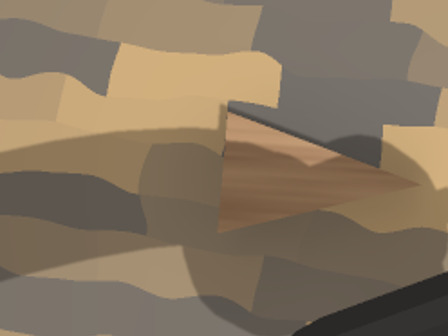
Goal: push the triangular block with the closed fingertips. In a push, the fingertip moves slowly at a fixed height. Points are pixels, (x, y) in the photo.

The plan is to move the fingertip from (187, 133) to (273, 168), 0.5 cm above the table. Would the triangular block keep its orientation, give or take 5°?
Yes.

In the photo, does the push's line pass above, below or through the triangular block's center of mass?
Through it

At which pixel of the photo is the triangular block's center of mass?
(293, 176)

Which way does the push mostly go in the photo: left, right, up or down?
right
